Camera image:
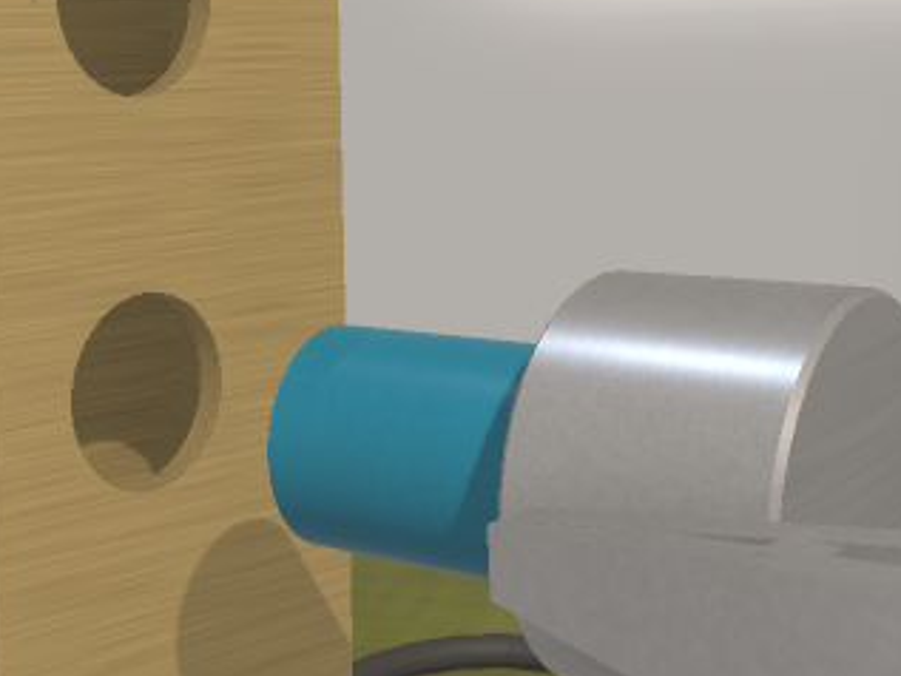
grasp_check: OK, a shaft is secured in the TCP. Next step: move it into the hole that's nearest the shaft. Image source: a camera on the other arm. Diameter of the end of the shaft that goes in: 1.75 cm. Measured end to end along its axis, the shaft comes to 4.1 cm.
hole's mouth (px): (149, 392)
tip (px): (335, 434)
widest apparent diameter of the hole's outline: 201 px
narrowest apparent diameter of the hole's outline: 148 px
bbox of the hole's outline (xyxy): [71, 292, 221, 492]
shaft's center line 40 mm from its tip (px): (848, 511)
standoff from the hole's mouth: 23.1 mm
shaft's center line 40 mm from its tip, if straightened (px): (812, 523)
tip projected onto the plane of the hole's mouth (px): (141, 398)

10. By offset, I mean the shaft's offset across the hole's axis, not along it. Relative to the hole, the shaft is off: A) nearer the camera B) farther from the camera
A

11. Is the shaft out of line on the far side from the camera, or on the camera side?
On the camera side, 0.8 mm.

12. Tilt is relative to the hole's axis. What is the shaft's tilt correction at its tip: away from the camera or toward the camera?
The tip needs 7° away from the camera.

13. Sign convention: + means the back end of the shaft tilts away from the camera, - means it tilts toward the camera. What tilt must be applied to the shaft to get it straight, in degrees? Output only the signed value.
-7

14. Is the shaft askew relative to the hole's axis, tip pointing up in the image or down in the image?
down
